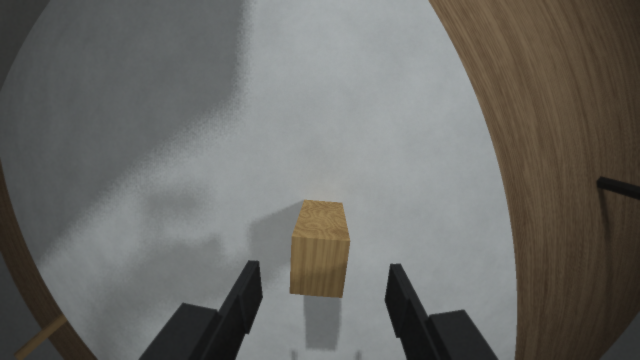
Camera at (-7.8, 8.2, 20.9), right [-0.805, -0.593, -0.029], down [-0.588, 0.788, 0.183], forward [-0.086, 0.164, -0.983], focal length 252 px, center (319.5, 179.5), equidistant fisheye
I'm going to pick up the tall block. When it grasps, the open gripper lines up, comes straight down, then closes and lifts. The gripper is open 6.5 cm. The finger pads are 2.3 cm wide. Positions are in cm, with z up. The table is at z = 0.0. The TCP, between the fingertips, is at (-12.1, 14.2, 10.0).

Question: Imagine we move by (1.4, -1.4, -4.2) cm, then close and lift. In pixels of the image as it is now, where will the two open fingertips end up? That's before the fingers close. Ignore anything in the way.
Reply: (269, 218) and (370, 220)

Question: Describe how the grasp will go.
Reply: It's held firmly, and lifts cleanly.
